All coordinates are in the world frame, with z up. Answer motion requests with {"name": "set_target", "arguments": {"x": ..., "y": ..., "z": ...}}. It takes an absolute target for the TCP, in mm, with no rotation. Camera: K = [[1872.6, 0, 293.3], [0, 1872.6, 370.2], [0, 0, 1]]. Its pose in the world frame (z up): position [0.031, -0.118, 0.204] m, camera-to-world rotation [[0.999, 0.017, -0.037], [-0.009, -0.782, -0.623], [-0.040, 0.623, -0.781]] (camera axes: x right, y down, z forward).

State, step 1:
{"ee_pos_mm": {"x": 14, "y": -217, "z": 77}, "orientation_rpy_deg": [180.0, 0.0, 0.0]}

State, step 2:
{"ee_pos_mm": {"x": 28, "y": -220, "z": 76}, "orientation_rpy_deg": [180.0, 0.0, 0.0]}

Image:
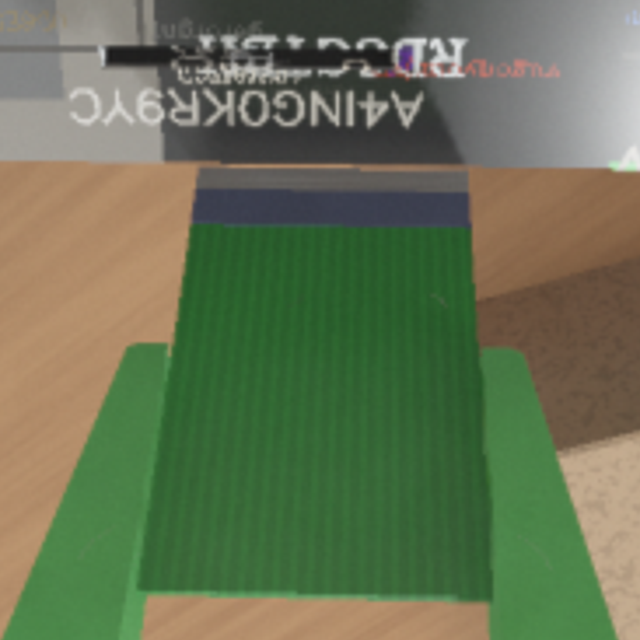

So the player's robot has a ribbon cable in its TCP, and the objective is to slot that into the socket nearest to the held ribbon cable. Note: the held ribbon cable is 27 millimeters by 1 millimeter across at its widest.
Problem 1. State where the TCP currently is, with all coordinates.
{"x": 28, "y": -220, "z": 76}

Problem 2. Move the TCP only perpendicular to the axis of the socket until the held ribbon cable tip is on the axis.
{"name": "set_target", "arguments": {"x": 20, "y": -207, "z": 76}}

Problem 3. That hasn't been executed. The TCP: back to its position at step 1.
{"name": "set_target", "arguments": {"x": 14, "y": -217, "z": 77}}
